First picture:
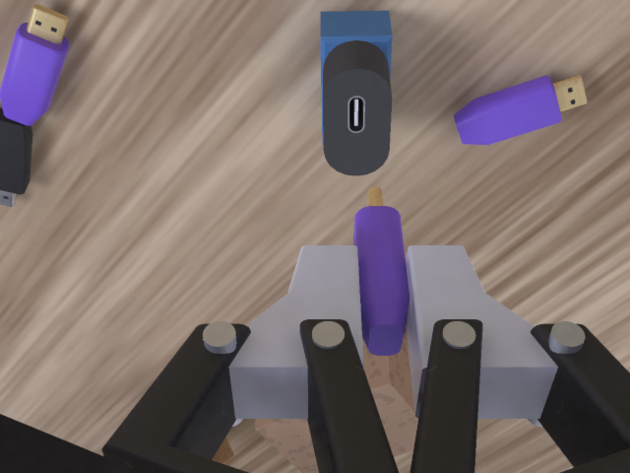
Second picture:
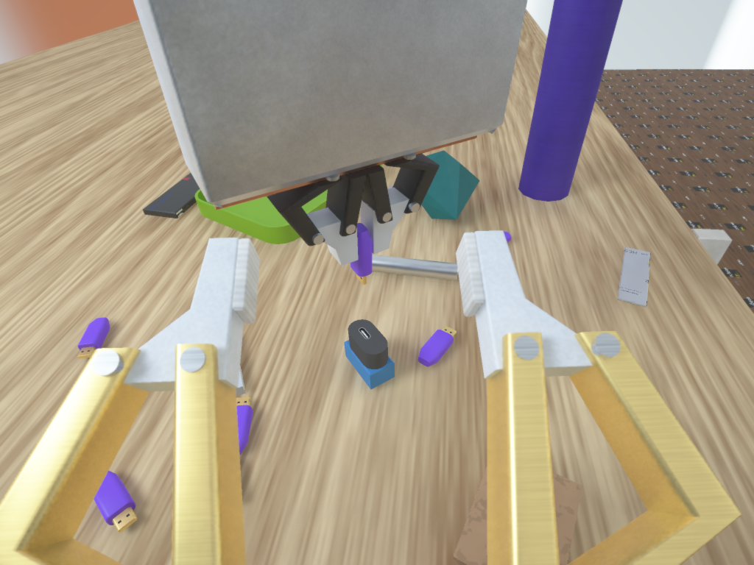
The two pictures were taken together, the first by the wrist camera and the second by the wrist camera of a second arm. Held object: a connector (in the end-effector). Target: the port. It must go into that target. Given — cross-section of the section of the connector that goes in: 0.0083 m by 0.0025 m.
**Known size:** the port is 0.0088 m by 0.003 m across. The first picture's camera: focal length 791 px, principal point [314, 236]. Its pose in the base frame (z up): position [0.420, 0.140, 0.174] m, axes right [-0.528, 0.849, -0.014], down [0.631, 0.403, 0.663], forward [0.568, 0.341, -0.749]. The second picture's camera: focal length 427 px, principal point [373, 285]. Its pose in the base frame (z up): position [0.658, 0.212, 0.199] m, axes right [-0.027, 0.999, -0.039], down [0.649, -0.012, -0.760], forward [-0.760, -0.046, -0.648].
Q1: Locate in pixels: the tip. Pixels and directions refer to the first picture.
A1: [374, 203]
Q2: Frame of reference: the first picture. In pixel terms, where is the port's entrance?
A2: [356, 114]
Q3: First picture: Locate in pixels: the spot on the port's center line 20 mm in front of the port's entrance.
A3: [358, 169]
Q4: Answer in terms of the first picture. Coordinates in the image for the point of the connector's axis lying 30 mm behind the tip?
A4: [384, 331]
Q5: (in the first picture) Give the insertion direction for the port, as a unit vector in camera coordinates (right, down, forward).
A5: [0.01, -0.66, 0.75]
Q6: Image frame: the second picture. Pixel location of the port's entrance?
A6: [364, 333]
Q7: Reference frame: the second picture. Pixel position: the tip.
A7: [361, 280]
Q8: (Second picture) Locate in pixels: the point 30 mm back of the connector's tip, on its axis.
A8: [360, 231]
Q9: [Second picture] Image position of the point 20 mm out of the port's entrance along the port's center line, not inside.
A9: [362, 306]
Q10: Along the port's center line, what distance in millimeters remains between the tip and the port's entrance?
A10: 34.8 mm
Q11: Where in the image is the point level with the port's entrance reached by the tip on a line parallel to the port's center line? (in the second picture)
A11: [365, 327]
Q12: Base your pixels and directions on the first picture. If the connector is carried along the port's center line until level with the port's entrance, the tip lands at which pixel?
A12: [367, 101]
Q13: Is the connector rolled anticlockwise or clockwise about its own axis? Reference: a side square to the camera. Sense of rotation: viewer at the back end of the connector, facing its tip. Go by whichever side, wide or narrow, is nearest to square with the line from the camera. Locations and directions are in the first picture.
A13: clockwise
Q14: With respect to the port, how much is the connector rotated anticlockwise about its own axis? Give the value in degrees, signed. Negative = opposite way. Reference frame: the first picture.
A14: -1
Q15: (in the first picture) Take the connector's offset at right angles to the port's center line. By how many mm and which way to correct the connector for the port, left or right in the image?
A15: 2.5 mm left
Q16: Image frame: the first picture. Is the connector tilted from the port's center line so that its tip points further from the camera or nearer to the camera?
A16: nearer
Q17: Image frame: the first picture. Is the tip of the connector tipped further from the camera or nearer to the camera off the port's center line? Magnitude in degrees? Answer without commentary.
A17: nearer, 3°
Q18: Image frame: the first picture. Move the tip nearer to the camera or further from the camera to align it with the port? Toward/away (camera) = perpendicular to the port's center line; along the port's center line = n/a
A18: further
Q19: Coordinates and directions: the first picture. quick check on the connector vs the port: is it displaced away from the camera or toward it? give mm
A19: toward the camera, 3.2 mm
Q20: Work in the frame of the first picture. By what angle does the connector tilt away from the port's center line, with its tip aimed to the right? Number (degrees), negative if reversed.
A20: -1
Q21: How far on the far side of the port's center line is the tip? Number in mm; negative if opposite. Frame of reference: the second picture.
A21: 4.1
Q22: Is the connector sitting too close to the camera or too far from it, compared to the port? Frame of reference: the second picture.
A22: Too far
